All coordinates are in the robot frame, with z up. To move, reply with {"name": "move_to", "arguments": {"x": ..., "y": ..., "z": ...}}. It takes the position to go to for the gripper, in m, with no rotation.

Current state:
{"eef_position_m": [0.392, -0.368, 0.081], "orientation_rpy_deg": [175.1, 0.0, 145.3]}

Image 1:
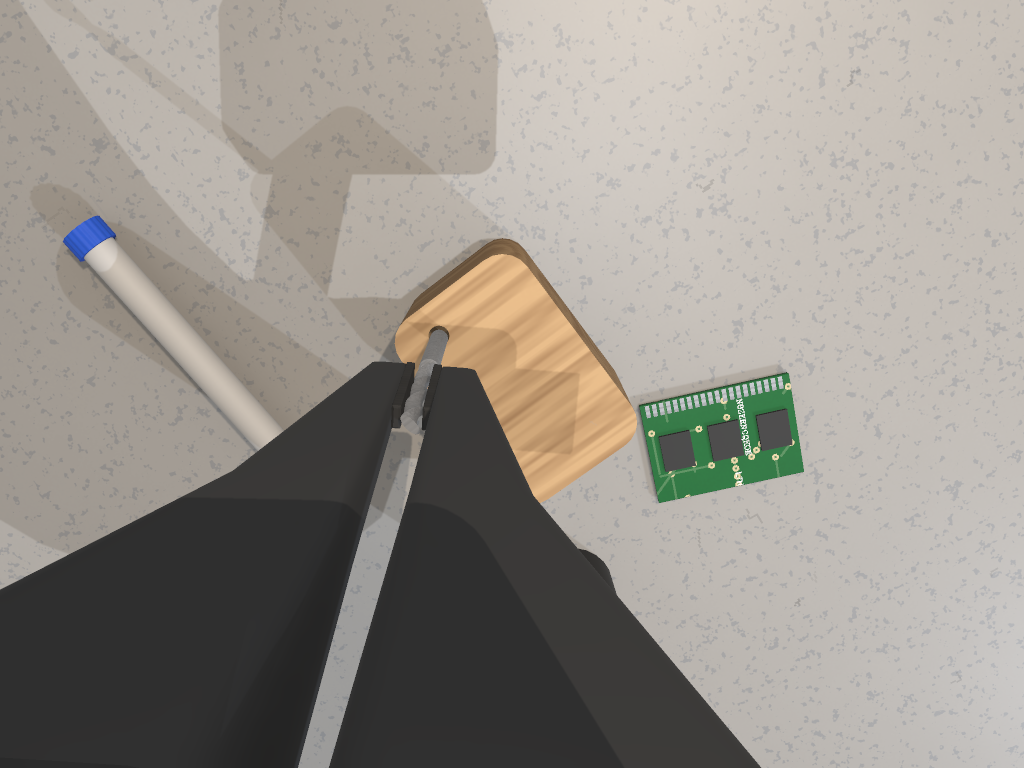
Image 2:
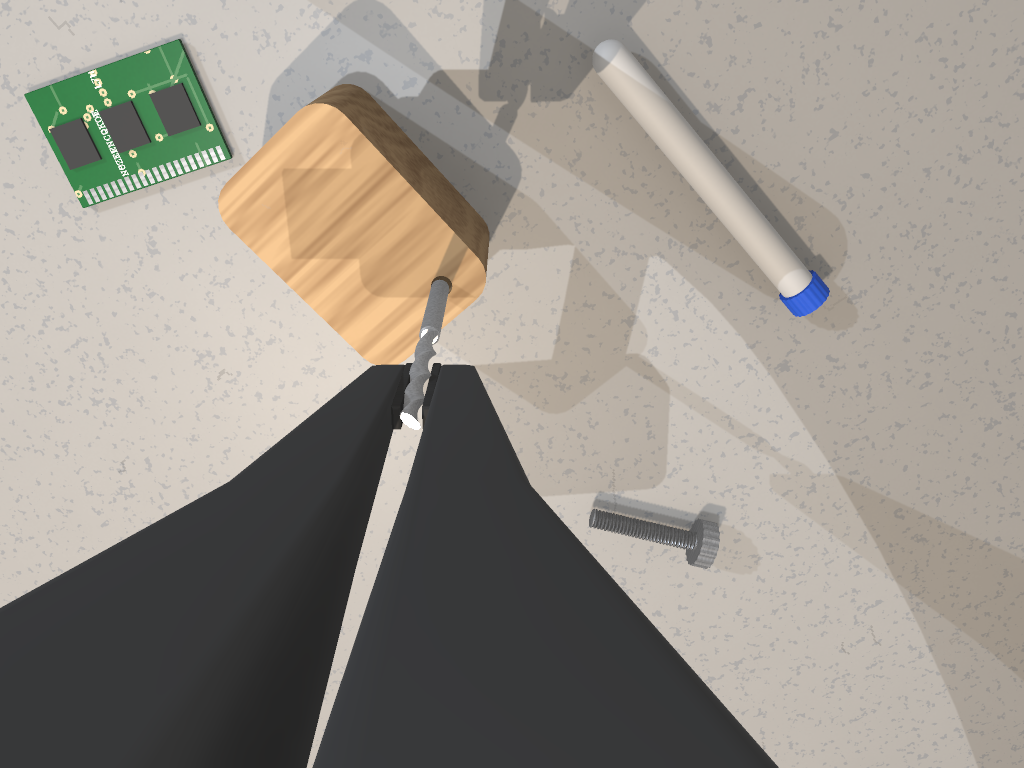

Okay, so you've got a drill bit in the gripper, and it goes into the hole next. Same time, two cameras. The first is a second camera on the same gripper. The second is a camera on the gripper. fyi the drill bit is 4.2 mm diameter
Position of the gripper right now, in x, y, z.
[0.392, -0.368, 0.081]
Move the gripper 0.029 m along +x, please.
{"name": "move_to", "arguments": {"x": 0.421, "y": -0.368, "z": 0.081}}
